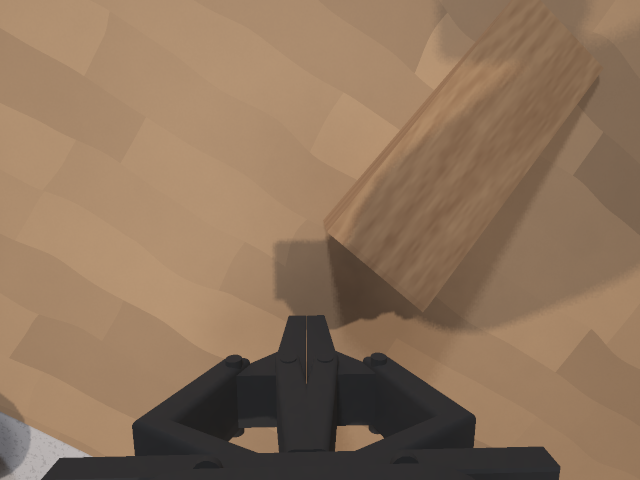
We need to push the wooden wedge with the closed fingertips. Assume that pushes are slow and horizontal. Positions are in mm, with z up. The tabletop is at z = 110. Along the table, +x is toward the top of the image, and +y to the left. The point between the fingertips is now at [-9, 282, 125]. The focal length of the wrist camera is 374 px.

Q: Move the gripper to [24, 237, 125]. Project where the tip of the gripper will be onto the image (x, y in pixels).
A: [425, 250]

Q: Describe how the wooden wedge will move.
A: It slides, and turns counterclockwise by about 15° (seen from above).
